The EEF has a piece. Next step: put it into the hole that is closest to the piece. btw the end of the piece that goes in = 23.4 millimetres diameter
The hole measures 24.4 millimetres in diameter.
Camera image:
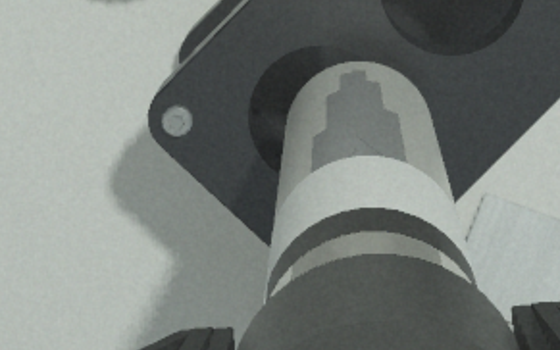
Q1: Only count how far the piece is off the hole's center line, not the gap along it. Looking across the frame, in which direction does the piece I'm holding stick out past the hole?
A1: To the right.
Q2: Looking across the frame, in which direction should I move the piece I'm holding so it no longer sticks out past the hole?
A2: To the left.
